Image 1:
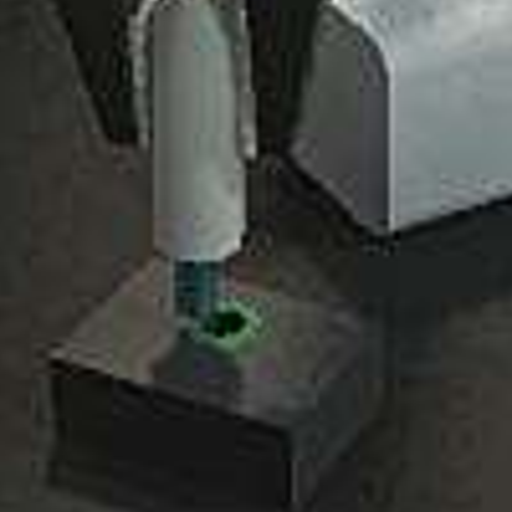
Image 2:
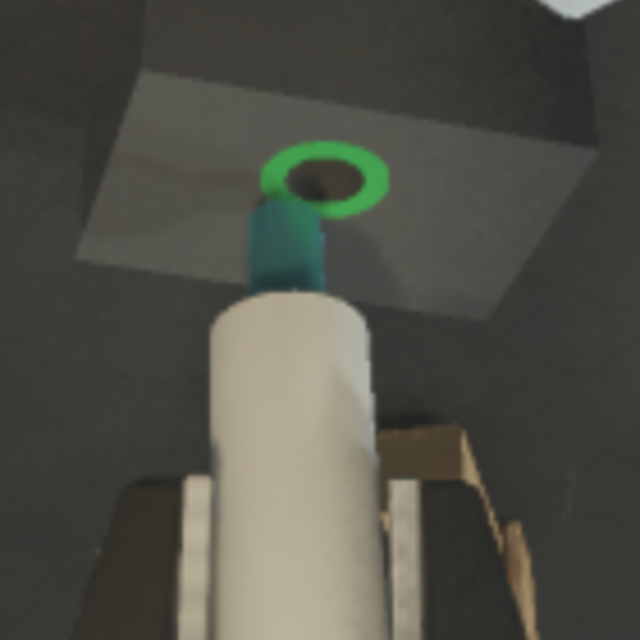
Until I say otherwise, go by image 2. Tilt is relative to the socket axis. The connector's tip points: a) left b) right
a

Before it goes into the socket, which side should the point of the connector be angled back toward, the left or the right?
It should be angled back toward the right.

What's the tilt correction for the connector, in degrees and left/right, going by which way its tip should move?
2.3° right

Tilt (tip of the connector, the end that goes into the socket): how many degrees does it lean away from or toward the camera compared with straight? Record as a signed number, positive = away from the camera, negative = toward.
2.3°

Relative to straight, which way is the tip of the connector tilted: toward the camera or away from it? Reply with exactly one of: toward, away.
away

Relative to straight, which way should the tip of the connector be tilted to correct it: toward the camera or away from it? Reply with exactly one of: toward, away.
toward

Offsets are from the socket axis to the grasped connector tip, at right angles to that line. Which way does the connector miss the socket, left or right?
left

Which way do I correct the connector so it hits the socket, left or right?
right

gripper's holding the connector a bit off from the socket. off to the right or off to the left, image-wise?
to the left

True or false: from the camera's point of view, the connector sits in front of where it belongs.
False
